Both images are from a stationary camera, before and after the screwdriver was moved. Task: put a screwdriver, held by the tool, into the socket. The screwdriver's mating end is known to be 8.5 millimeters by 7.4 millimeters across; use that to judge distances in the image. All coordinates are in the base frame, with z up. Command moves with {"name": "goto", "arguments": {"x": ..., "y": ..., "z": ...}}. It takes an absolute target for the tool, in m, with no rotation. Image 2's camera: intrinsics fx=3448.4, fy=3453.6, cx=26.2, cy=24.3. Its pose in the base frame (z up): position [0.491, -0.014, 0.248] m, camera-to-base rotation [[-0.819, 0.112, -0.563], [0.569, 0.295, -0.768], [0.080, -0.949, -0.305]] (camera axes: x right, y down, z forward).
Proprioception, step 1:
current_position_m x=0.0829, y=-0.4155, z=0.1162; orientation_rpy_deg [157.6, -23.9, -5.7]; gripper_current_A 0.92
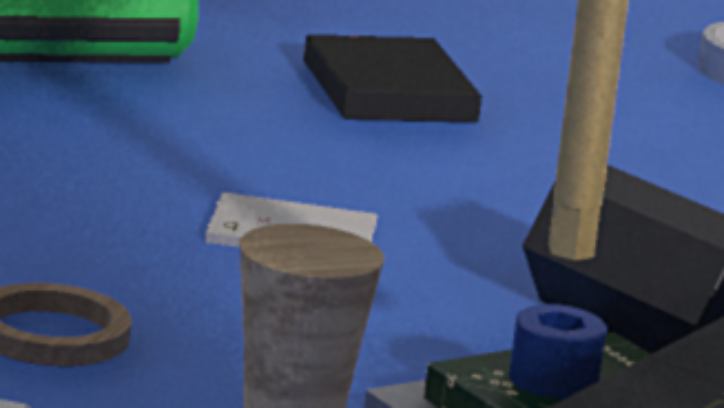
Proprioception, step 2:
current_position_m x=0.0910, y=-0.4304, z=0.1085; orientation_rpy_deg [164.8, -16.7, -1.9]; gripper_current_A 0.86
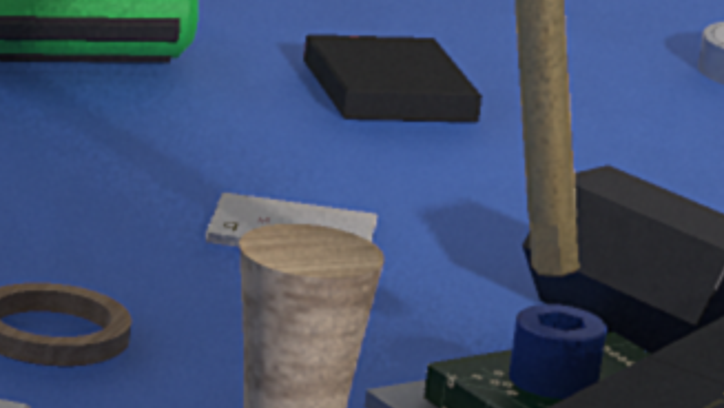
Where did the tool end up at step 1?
x=0.0829, y=-0.4155, z=0.1162
